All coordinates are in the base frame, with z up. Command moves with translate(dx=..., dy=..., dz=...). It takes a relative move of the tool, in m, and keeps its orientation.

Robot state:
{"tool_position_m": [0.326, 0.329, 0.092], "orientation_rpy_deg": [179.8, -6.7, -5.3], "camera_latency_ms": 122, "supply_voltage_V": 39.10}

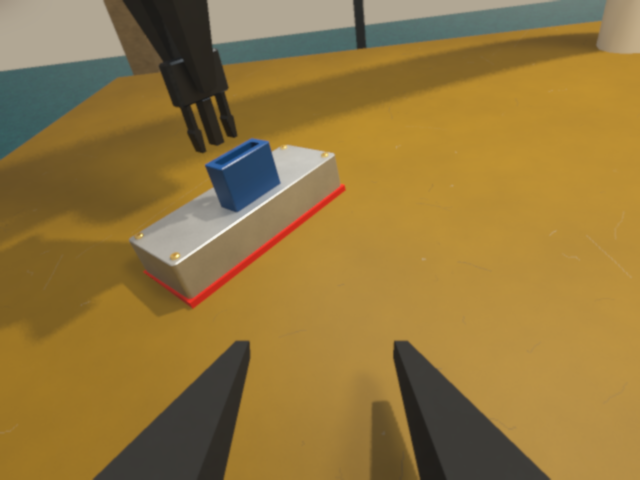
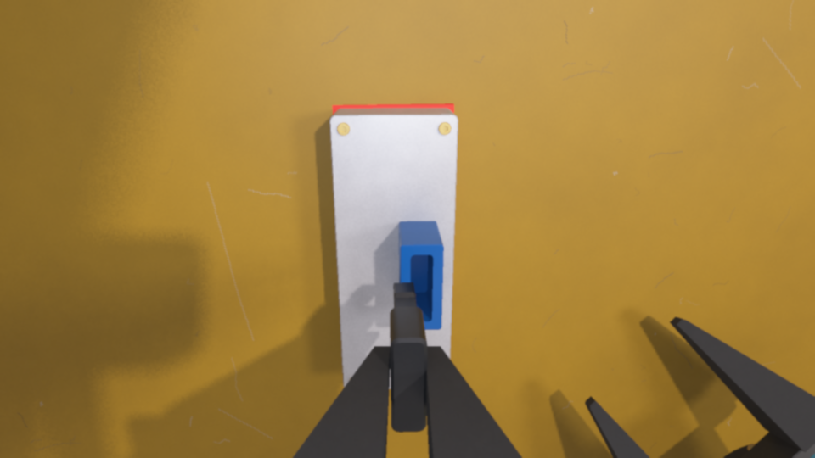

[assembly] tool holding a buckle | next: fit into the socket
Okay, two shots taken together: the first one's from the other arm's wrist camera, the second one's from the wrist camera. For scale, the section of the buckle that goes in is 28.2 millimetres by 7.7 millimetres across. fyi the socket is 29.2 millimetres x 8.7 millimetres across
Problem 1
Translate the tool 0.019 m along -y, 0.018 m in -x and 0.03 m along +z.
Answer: translate(dx=-0.018, dy=-0.019, dz=0.030)
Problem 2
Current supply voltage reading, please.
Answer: 39.10 V
